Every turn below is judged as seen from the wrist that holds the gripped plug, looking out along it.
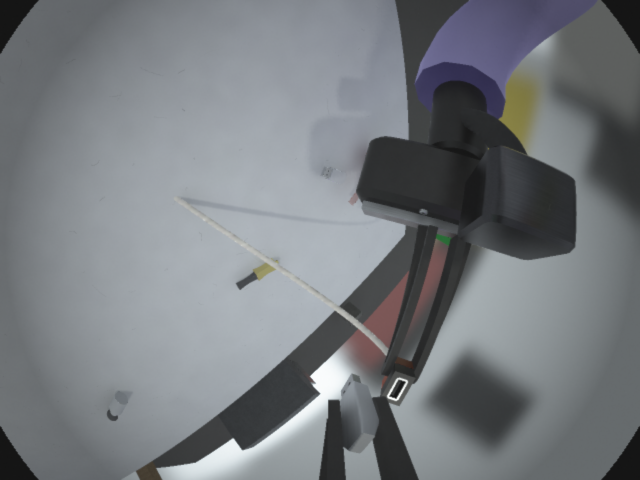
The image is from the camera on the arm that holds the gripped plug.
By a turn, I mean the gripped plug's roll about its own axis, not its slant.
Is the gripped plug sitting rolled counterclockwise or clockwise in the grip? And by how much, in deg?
25.9° clockwise

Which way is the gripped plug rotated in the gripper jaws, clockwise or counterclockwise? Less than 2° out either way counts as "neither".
clockwise
